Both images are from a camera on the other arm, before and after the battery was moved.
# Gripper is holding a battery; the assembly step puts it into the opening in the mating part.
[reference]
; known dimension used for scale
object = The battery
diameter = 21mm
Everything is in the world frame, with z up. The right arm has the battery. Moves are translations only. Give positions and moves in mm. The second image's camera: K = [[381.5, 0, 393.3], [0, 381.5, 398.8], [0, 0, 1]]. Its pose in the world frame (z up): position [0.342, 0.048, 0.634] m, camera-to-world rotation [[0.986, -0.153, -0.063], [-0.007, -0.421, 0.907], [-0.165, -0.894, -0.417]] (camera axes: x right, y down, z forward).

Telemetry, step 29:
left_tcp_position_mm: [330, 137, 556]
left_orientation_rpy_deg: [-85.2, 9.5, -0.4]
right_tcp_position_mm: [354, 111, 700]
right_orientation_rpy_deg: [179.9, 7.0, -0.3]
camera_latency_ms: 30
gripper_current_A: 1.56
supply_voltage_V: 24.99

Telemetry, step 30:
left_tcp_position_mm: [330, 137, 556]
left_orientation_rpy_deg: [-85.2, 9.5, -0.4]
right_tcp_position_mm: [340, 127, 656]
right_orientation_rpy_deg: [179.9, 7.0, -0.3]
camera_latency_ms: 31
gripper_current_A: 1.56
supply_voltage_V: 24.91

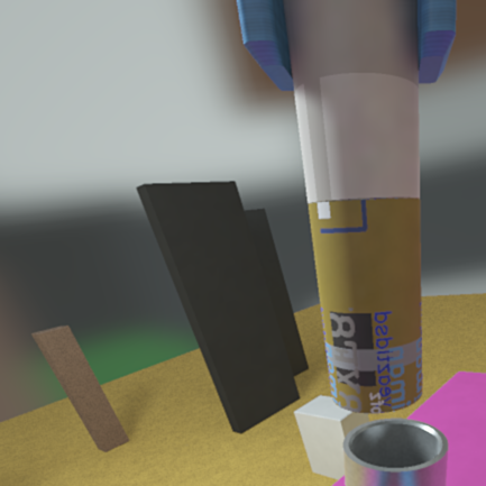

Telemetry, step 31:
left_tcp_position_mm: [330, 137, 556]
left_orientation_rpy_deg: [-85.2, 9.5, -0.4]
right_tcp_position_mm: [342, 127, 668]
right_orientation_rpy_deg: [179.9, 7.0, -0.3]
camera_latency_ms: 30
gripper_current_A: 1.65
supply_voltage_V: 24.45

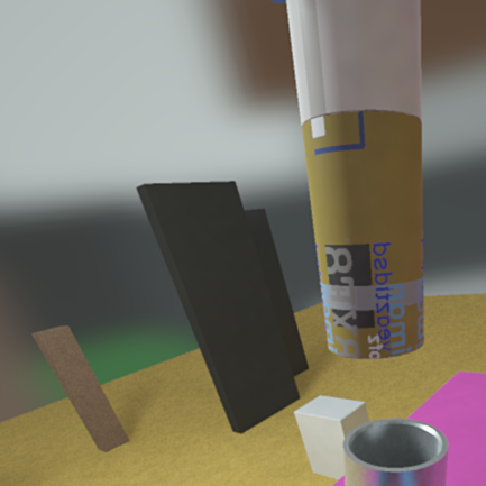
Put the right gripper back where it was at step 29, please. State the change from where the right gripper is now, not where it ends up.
[12, -16, 32]
